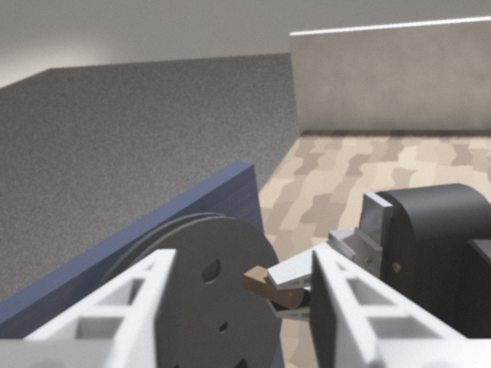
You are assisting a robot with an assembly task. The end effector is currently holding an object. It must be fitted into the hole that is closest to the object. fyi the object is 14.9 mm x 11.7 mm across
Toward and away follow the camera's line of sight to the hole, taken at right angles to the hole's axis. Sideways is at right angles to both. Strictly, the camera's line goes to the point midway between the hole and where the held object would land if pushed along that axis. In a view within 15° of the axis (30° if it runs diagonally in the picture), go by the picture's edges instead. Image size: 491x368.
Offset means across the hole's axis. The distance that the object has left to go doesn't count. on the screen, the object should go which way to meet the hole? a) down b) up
a

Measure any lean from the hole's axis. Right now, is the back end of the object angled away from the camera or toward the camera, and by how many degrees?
Away from the camera, 3 degrees

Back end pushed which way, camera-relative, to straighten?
Toward the camera.

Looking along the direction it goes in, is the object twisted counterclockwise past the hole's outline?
No.

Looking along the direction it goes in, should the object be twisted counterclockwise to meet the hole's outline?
Yes.

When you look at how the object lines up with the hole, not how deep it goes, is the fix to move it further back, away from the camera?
No
